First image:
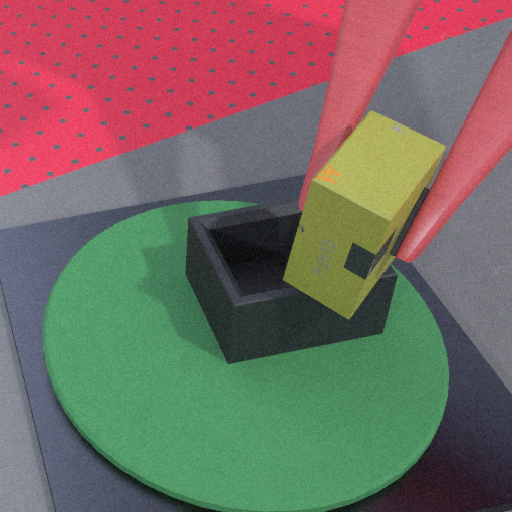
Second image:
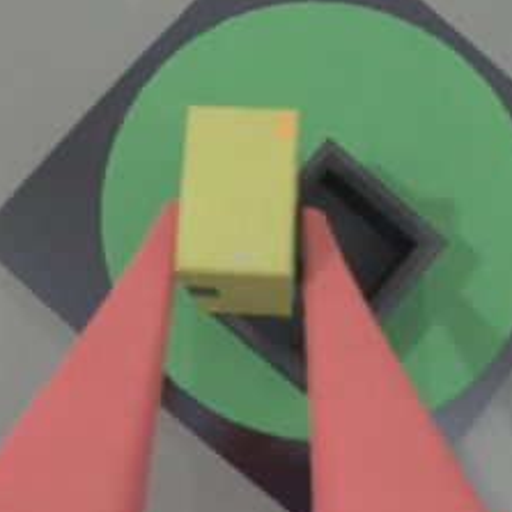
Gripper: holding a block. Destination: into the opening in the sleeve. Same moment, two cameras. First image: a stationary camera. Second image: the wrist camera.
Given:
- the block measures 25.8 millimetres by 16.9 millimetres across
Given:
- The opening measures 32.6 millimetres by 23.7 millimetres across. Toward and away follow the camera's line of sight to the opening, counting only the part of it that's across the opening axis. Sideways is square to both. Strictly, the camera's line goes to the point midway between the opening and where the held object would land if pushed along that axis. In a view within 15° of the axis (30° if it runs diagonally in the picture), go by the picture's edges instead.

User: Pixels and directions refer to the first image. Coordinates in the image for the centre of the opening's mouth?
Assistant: (287, 243)

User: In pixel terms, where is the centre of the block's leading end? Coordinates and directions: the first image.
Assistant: (342, 265)

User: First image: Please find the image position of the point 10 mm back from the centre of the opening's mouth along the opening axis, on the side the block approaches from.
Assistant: (292, 214)

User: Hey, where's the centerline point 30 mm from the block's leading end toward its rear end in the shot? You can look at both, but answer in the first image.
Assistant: (371, 185)

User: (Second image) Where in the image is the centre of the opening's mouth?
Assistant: (324, 265)

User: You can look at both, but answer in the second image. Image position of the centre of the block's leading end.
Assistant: (249, 246)

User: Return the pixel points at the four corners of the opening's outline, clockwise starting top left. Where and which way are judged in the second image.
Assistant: (331, 164), (421, 243), (316, 369), (223, 289)

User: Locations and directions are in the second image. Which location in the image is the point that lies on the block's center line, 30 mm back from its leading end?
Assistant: (240, 201)

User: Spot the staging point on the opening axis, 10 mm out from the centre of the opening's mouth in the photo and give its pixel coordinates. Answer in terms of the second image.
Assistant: (333, 260)

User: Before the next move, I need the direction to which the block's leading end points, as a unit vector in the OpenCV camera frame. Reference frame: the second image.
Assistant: [0.00, 0.22, 0.97]

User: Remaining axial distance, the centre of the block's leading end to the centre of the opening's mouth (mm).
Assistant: 3.6 mm

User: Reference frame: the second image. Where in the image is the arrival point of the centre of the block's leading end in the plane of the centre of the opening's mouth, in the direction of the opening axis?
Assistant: (248, 248)

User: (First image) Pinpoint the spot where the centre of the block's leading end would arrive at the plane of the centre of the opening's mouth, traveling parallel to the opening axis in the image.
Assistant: (340, 276)

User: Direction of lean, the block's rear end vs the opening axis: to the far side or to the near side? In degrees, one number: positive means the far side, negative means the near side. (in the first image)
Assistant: -9

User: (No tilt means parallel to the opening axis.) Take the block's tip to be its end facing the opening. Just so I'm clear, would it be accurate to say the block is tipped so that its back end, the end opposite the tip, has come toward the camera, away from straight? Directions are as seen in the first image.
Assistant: Yes

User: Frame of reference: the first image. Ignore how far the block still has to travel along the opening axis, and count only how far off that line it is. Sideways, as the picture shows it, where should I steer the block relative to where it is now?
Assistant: Further left

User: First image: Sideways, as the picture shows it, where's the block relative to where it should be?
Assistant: Too far right

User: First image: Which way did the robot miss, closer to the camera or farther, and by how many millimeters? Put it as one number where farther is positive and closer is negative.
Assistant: -7.6 mm

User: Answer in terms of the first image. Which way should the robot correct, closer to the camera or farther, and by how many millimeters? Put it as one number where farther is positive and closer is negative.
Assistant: +7.6 mm

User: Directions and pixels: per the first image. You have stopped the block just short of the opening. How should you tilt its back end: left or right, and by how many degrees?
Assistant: Left, 5°

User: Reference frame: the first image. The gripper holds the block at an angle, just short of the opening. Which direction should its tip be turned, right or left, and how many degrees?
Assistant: Right, 5 degrees

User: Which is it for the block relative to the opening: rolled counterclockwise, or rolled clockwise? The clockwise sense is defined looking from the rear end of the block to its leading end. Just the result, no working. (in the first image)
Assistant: Counterclockwise

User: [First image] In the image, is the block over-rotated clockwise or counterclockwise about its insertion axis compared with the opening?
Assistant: counterclockwise
